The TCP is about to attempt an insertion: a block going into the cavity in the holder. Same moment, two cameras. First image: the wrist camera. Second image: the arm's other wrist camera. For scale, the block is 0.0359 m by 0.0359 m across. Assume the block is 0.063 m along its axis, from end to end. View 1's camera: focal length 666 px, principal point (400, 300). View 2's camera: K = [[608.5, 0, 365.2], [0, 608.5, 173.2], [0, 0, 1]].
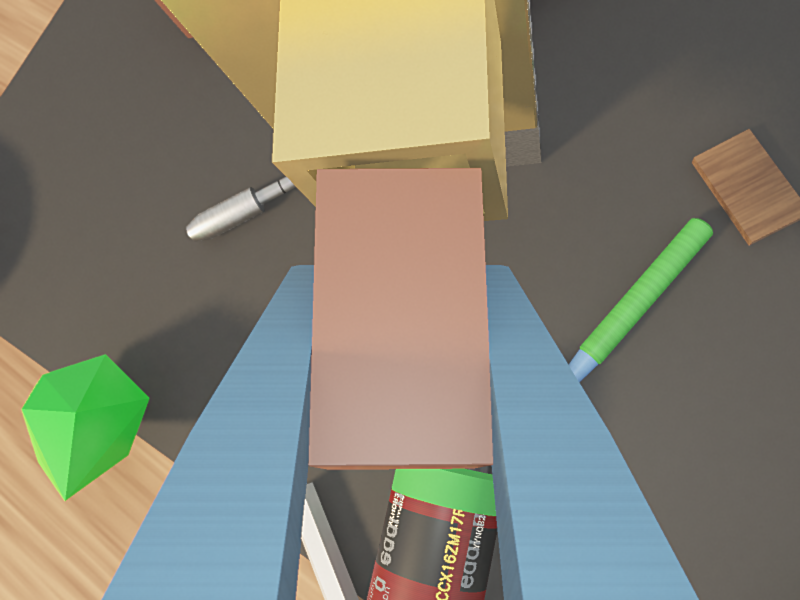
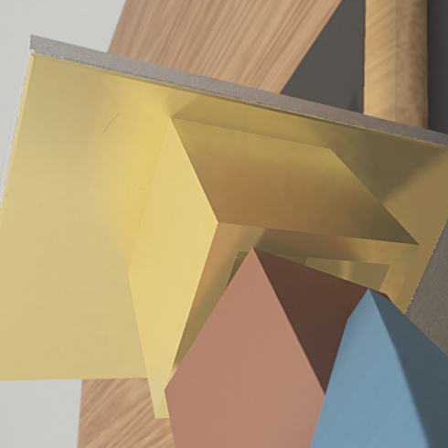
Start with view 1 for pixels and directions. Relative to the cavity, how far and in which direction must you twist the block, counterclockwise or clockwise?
Twist it 13.5° counterclockwise.
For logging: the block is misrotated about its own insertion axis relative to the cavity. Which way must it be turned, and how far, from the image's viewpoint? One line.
counterclockwise 13.5 degrees
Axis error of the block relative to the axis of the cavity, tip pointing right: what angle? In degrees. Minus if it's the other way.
-0.4
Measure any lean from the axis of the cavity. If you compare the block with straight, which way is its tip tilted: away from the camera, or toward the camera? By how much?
Away from the camera, 1.6 degrees
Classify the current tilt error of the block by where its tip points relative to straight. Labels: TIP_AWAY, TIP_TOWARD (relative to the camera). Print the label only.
TIP_AWAY
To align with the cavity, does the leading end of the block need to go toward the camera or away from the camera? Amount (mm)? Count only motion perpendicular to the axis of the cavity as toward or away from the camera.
Away, 4 mm
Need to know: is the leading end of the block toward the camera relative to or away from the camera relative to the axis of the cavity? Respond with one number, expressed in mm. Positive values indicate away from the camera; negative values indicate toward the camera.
-4
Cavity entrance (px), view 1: (402, 193)
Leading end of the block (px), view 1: (399, 201)
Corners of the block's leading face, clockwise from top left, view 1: (316, 168), (481, 167), (465, 227), (332, 228)
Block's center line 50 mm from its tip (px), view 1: (400, 406)
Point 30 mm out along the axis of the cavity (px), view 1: (402, 309)
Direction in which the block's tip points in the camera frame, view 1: [-0.01, -0.96, 0.26]
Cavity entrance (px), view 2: (293, 328)
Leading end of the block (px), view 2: (280, 338)
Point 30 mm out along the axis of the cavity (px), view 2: (345, 431)
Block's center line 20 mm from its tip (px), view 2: (311, 406)
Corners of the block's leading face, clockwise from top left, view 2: (251, 246), (385, 293), (304, 414), (163, 388)
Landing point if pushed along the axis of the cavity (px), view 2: (275, 327)
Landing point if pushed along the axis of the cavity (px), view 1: (399, 186)
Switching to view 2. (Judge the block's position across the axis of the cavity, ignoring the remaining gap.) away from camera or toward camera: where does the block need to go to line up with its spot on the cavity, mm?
away from camera, 3 mm
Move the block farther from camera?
Yes
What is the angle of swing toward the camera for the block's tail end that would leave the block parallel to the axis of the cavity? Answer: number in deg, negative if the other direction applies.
-1.5
